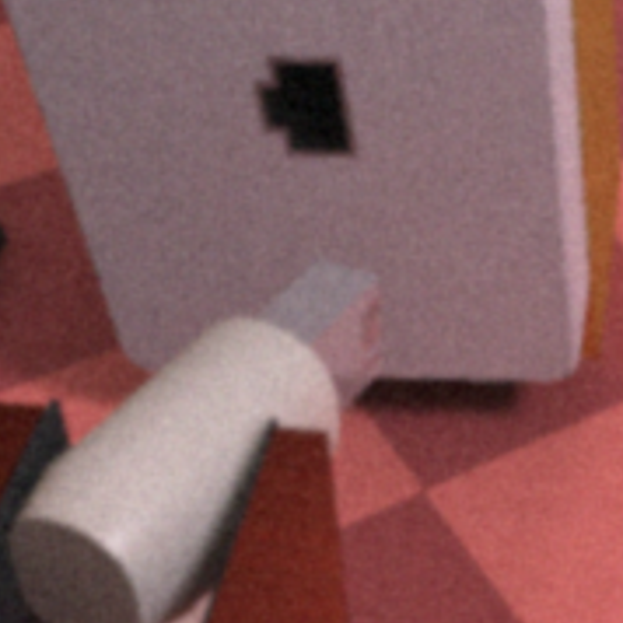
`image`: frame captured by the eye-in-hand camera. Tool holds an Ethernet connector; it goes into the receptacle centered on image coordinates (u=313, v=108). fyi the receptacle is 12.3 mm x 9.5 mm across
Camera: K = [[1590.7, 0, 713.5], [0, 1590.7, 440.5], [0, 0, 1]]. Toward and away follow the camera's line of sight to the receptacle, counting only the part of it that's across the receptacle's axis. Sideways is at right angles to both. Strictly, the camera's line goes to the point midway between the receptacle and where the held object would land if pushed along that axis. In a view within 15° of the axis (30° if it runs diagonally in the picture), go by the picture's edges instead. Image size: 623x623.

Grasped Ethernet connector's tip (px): x=352, y=314
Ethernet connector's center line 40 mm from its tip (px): x=107, y=554
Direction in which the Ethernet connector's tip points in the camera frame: [0.33, -0.56, 0.76]
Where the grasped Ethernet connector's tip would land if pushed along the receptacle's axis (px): x=415, y=105

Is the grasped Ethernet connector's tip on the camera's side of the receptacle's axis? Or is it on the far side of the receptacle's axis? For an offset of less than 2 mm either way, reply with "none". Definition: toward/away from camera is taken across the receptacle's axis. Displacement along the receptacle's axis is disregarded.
Camera's side

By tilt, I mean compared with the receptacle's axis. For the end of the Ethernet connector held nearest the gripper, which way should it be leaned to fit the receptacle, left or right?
right
